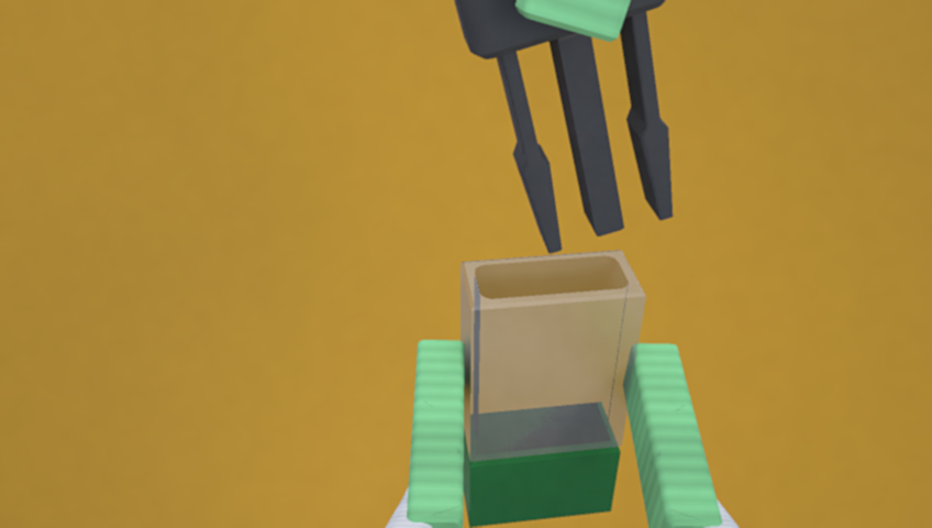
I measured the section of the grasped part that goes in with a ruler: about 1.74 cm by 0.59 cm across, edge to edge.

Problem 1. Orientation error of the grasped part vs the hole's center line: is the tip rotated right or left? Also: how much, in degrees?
Right, 14 degrees
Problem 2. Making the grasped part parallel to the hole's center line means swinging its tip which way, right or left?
Left
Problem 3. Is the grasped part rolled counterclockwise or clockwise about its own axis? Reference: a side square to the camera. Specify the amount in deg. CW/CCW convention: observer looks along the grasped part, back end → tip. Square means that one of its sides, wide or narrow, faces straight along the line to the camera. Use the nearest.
Counterclockwise, 10 degrees
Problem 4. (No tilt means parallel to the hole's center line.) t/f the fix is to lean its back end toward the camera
false
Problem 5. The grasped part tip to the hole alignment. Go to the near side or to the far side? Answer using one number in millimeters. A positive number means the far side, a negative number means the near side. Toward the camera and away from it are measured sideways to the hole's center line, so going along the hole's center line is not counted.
-2.9
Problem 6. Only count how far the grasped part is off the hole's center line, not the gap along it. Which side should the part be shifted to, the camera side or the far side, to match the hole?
The camera side, 2.9 mm.
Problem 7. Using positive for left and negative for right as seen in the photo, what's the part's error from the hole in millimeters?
-6.0 mm
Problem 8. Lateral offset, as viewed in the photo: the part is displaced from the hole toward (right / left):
Right
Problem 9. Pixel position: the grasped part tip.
(604, 223)
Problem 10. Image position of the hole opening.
(550, 276)
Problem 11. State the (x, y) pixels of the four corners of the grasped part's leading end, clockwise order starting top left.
(538, 229), (657, 193), (673, 216), (549, 254)
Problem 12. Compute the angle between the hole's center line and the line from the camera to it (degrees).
55 degrees
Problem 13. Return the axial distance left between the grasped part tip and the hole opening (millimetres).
6.8 mm
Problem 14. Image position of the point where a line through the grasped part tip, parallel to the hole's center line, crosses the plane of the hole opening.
(599, 268)
